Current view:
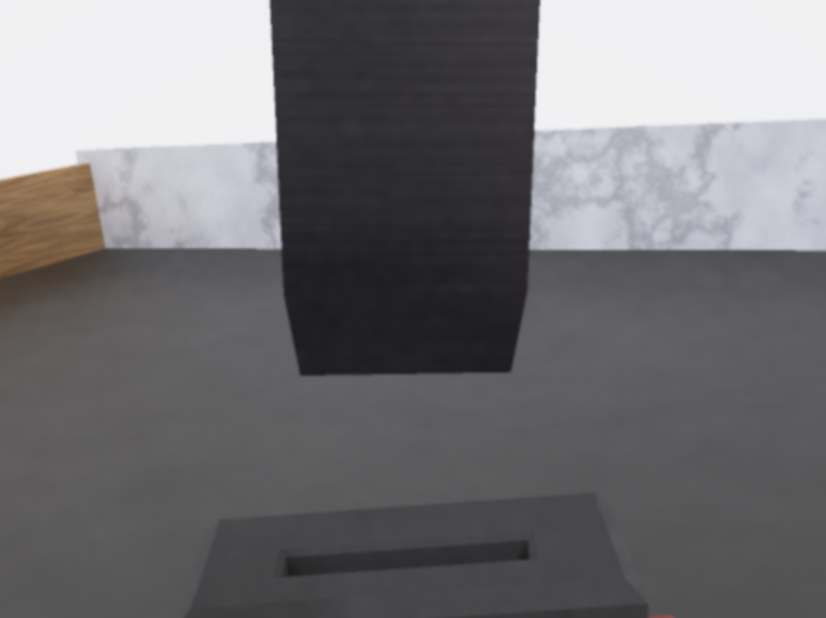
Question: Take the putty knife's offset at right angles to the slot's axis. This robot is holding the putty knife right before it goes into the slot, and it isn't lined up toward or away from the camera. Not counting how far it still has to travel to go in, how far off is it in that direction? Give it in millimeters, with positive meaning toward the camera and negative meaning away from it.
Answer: +2.7 mm

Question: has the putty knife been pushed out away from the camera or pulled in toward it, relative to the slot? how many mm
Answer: pulled in toward the camera, 2.7 mm

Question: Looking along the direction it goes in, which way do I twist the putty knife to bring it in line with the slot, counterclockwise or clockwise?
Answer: Twist it 3° clockwise.

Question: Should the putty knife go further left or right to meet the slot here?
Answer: left

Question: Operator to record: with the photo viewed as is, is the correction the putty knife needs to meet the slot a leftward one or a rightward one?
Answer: Leftward

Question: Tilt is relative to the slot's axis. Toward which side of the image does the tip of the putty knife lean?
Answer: Left
